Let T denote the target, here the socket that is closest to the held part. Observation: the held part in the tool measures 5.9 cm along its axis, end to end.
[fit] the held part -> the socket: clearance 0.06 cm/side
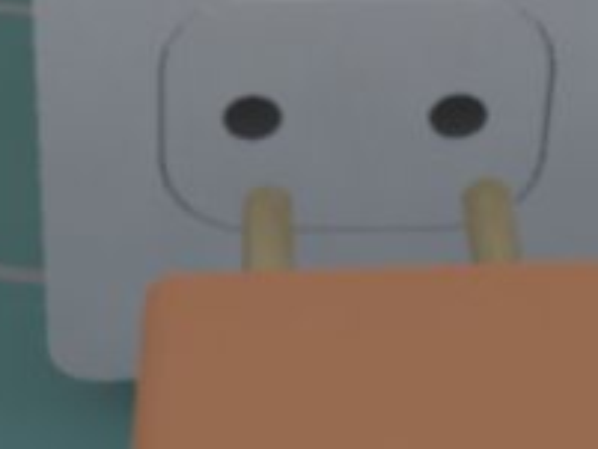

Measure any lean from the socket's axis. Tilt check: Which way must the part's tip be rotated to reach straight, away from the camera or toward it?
The tip must be rotated 7° toward the camera.
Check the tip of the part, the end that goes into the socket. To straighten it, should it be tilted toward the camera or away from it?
Toward the camera
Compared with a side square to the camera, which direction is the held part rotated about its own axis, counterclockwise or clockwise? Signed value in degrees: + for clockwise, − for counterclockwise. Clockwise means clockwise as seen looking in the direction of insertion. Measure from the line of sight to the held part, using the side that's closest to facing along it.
5
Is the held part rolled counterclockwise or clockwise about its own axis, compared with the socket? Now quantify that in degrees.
2° counterclockwise
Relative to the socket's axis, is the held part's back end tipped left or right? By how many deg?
0°
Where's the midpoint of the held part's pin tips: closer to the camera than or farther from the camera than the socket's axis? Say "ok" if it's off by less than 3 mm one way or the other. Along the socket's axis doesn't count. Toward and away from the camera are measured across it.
ok
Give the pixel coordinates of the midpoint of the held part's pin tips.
(377, 198)
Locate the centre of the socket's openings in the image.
(355, 117)
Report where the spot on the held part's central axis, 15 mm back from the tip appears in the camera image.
(388, 321)
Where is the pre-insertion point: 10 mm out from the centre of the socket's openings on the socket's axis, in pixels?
(362, 198)
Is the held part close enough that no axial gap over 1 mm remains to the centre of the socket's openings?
No
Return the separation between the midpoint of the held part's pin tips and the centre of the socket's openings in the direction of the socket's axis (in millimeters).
10.5
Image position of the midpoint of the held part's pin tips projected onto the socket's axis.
(363, 203)
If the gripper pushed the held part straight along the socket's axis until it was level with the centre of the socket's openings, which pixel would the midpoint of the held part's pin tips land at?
(368, 112)
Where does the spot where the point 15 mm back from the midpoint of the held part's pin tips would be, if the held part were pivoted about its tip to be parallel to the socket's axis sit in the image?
(390, 339)
